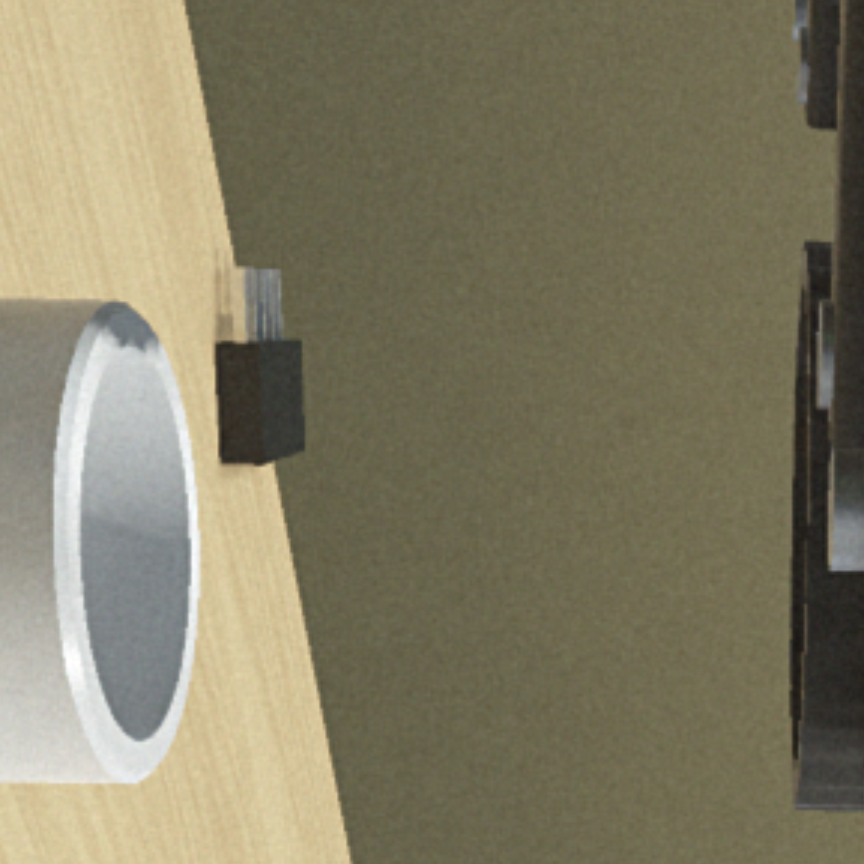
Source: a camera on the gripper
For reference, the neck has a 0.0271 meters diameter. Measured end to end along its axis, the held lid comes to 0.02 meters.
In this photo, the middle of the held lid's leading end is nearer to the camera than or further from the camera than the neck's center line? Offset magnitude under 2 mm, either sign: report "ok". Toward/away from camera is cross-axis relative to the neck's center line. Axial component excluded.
ok

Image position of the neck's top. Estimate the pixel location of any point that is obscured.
[140, 546]

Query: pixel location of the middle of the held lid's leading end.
[798, 531]

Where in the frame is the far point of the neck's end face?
[198, 545]

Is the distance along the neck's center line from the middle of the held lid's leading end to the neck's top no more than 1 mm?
no

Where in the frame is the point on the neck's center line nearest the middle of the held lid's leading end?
[797, 559]

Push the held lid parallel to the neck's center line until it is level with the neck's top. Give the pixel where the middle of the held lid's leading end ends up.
[135, 517]
